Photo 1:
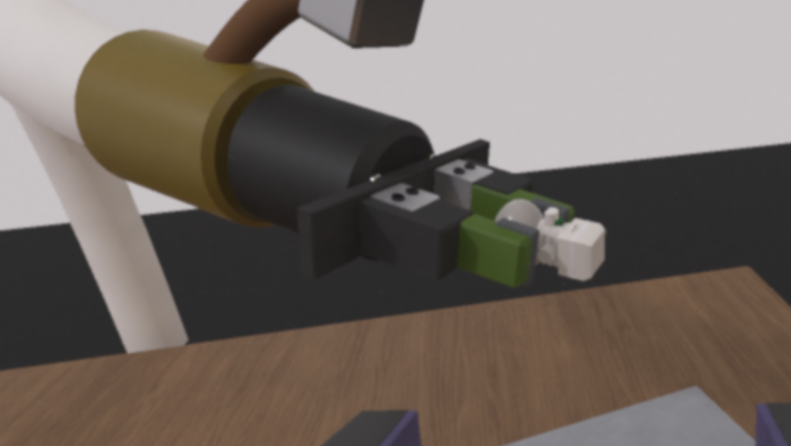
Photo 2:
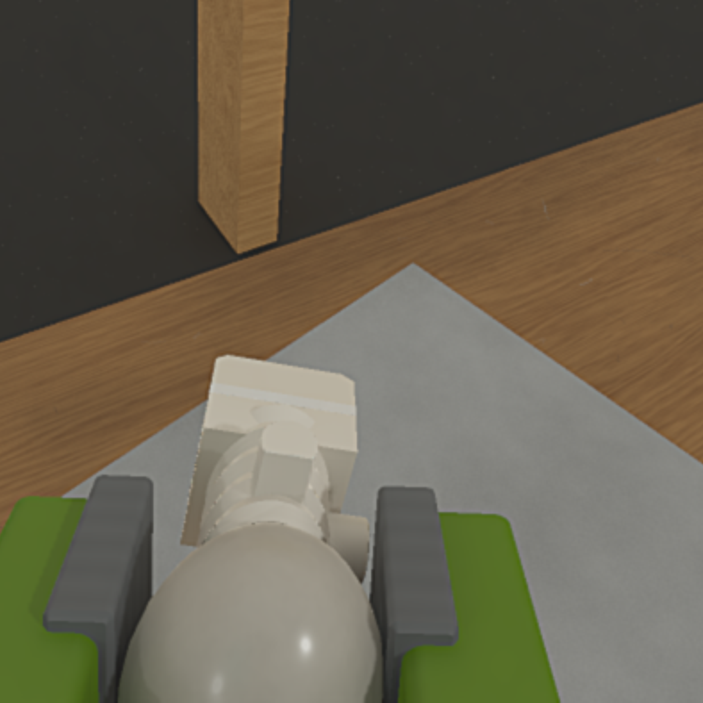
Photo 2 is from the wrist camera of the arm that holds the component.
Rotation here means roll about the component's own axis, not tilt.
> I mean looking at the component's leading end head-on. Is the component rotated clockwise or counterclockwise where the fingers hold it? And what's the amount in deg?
9° counterclockwise

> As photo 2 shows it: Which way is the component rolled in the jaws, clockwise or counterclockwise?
Clockwise

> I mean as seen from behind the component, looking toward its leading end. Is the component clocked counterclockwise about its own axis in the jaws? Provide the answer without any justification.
No
